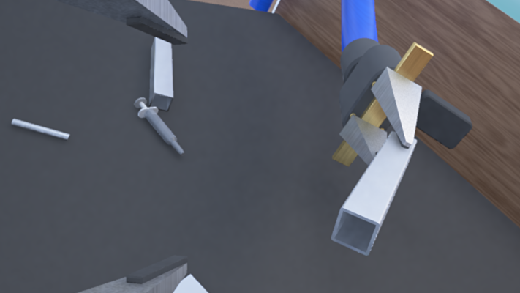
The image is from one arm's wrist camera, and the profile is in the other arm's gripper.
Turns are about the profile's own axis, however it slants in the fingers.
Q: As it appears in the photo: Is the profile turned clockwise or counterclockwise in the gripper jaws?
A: counterclockwise

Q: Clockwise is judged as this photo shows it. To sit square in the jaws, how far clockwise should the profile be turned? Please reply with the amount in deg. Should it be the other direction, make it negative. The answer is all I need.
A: +18

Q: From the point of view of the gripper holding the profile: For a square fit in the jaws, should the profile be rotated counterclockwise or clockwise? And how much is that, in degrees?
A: counterclockwise, 18°

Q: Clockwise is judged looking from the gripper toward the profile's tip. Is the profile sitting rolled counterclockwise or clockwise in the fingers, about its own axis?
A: clockwise
